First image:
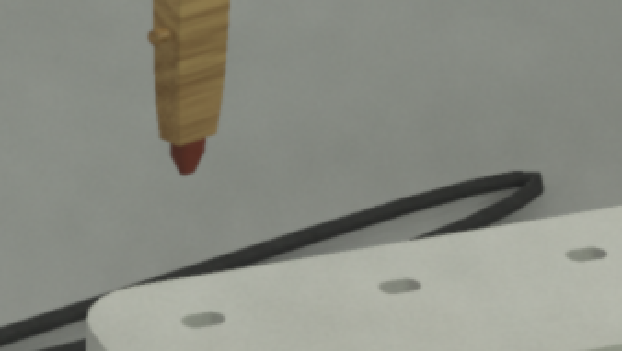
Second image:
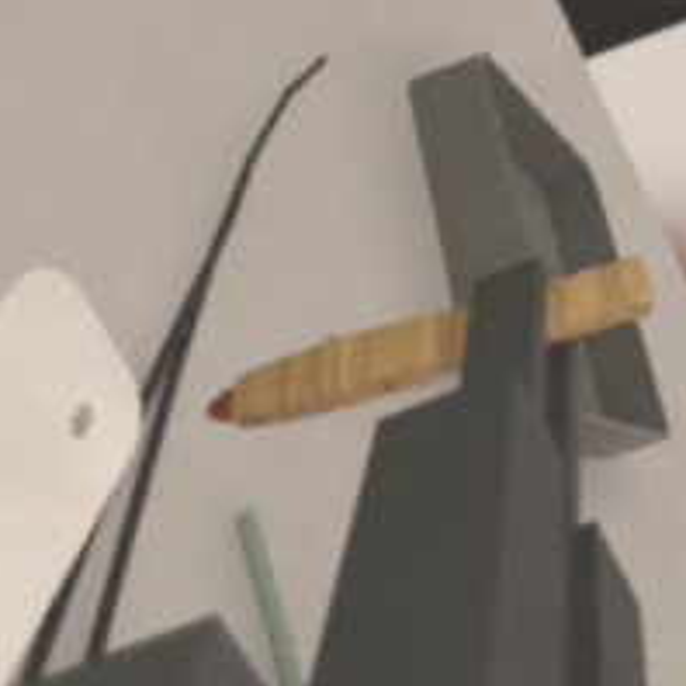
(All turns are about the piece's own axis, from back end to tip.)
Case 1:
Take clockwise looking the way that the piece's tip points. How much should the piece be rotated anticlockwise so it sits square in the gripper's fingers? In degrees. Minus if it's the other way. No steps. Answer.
-22
